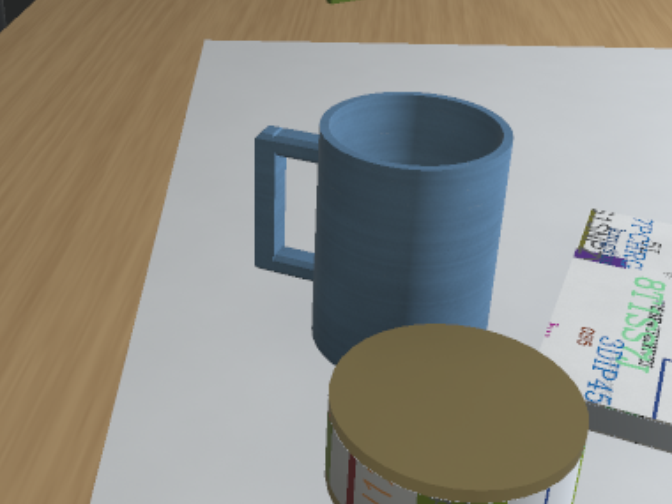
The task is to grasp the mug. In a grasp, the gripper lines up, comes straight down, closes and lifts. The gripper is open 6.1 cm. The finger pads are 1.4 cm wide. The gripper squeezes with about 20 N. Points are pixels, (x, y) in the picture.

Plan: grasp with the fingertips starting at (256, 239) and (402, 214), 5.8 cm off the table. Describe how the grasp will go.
It's held firmly, and lifts cleanly.
